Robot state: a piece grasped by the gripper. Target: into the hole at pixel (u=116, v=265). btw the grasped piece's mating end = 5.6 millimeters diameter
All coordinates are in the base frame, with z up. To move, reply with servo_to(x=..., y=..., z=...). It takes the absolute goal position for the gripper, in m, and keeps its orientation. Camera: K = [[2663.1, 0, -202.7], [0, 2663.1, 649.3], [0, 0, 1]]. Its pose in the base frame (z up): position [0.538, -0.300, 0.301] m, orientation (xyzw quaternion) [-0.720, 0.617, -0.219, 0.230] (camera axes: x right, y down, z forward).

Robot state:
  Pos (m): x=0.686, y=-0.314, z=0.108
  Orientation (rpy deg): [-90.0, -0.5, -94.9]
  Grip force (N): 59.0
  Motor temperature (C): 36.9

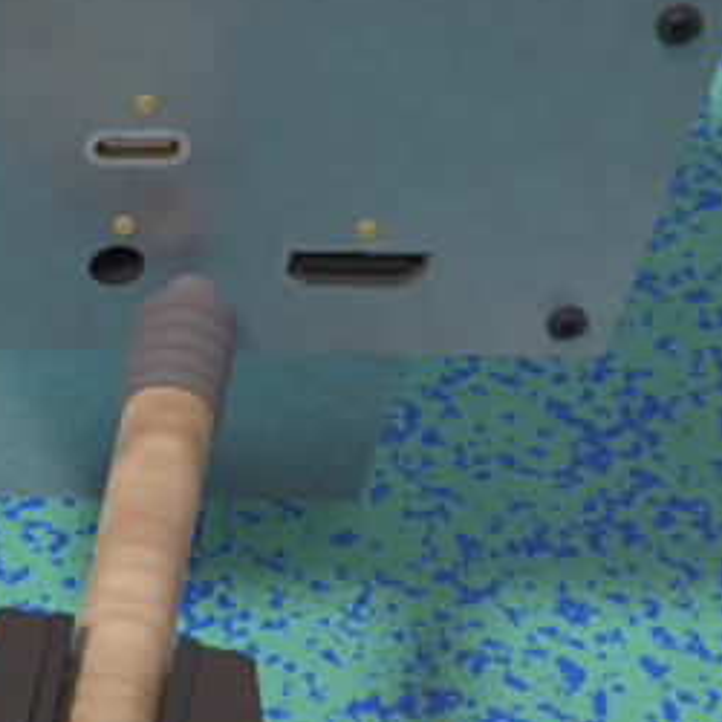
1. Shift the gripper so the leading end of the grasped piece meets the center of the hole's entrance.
servo_to(x=0.688, y=-0.306, z=0.108)

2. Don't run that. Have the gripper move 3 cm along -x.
servo_to(x=0.656, y=-0.314, z=0.108)
